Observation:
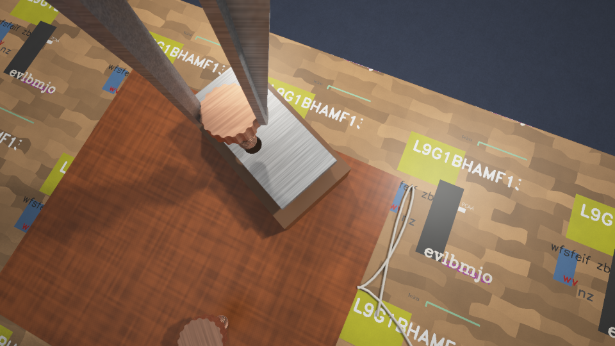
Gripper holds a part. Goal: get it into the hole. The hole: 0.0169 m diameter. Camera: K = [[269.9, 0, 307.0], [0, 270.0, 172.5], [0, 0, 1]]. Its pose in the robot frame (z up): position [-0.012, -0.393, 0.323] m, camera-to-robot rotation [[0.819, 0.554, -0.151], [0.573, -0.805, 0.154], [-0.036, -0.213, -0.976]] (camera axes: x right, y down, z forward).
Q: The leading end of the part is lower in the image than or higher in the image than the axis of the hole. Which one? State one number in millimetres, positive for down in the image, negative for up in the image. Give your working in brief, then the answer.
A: Lower end at [247, 140], hole at [252, 144]
Gap along the axis ≈ 19.9 mm
Pushed straight in, it lands at [253, 147]
Its miss has a component of 3.3 px down in the image
Scale that way ≈ 1.09 px/mm
Offset = 3.3 / 1.09 = 3.0 mm
So: 3.0
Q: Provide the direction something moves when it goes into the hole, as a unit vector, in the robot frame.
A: [0.00, 0.00, -1.00]
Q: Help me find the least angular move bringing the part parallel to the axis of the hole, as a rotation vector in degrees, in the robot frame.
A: [3, 2, 0]
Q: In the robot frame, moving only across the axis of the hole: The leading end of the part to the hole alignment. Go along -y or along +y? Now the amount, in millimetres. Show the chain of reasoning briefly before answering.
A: Move right ≈ -1.0 mm, along [0.82, 0.57, 0.00]
Move down in the image ≈ -3.1 mm, along [0.57, -0.82, 0.00]
y: -1.0 × 0.57 + -3.1 × -0.82 = 2.0 mm
So: 2.0 mm +y
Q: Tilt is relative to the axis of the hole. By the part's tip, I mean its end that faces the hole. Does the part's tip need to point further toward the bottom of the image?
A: No
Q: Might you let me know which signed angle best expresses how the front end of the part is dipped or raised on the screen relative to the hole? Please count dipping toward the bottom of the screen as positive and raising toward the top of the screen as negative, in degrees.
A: +4°
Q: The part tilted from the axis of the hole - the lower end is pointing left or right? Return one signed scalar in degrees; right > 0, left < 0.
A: 0
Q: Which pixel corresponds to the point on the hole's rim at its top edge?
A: [252, 135]
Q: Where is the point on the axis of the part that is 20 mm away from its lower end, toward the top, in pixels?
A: [241, 129]
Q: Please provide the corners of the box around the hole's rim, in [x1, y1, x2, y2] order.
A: [242, 135, 261, 153]
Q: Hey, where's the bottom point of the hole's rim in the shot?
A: [251, 153]
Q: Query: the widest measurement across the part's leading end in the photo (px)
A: 18
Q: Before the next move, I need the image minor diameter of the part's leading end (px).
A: 16
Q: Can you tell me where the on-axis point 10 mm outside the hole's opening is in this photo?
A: [249, 140]
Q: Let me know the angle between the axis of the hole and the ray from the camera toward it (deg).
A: 23
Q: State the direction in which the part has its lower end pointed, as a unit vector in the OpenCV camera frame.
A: [0.03, 0.28, 0.96]
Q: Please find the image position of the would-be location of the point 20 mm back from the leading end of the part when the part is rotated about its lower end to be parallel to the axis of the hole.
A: [240, 131]
